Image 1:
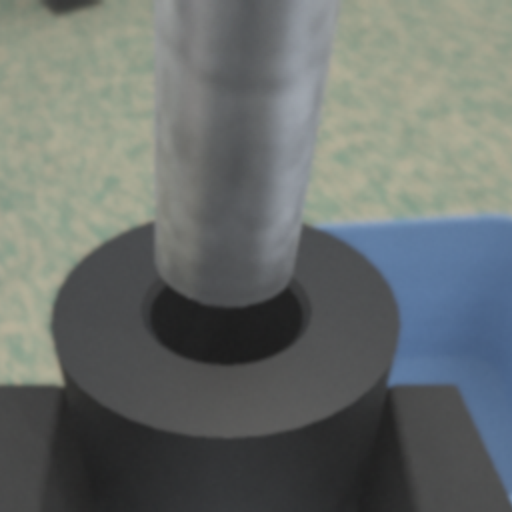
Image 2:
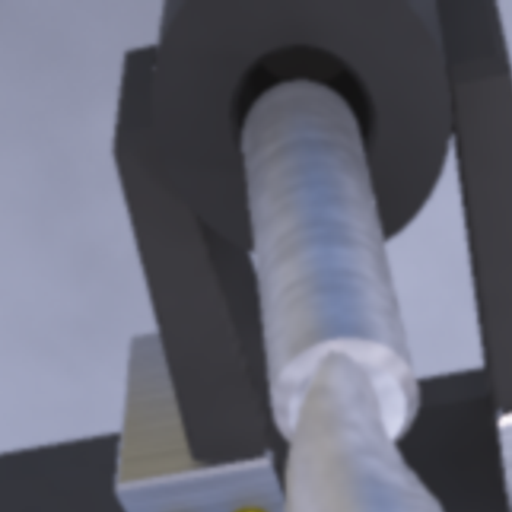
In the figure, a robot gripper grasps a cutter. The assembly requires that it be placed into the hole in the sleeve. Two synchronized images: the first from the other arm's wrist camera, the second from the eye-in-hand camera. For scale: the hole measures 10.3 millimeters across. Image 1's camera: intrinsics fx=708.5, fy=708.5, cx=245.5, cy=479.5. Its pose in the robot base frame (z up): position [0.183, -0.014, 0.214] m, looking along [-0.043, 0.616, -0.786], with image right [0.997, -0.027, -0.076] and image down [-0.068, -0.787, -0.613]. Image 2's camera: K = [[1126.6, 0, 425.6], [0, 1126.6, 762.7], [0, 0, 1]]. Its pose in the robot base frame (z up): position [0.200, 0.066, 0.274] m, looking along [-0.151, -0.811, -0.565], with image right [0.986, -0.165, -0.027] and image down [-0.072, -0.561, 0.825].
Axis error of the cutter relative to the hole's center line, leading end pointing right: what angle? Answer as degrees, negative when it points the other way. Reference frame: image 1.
-5
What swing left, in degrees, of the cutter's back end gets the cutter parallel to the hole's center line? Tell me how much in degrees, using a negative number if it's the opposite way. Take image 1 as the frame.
5
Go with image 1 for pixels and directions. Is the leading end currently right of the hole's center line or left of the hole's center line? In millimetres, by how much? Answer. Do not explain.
0 mm
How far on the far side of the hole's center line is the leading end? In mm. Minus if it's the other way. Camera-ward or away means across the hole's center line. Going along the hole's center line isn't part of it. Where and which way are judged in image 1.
0
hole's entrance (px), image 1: [226, 306]
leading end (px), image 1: [223, 271]
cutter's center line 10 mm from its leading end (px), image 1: [237, 114]
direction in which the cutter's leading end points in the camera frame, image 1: [-0.10, 0.60, 0.79]
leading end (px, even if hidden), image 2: [300, 137]
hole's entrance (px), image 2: [303, 125]
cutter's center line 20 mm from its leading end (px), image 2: [326, 288]
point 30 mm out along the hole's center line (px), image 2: [306, 363]
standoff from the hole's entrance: 3 mm
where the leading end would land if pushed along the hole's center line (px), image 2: [300, 121]
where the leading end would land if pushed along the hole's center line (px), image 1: [223, 303]
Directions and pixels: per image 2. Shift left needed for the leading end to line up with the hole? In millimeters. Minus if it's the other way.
0
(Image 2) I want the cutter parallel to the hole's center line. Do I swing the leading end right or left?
right
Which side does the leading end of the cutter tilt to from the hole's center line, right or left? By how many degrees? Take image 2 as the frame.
5° left
